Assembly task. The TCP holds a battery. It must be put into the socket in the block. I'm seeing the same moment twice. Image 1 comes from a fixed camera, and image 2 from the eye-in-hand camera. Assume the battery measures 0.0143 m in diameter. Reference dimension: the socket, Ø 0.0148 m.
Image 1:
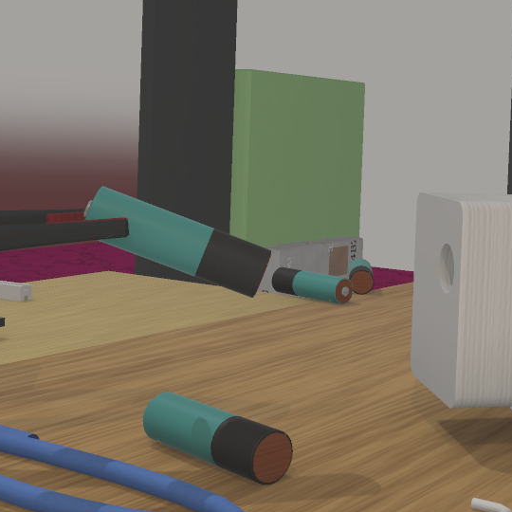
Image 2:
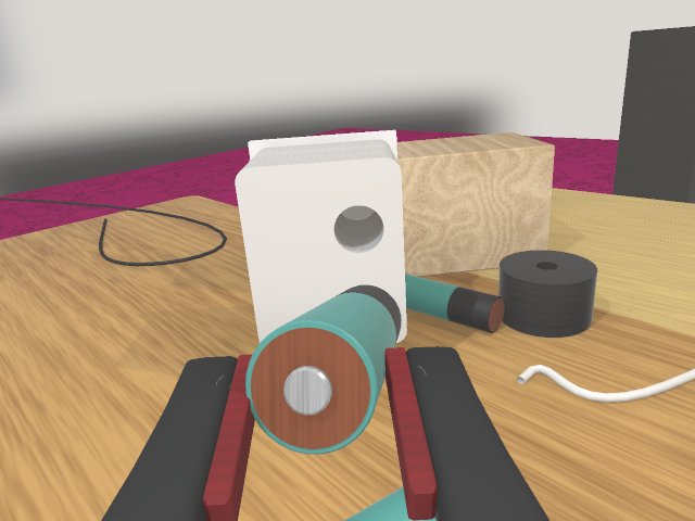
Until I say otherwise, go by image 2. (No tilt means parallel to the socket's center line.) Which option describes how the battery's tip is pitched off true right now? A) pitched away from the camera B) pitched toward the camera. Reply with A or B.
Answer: A
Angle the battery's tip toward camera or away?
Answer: toward
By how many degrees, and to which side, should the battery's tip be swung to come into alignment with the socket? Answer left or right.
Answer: 7 degrees, left
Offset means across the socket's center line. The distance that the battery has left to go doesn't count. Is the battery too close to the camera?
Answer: No.
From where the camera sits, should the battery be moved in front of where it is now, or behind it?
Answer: in front
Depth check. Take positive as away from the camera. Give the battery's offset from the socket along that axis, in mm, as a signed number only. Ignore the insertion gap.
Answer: +1.7
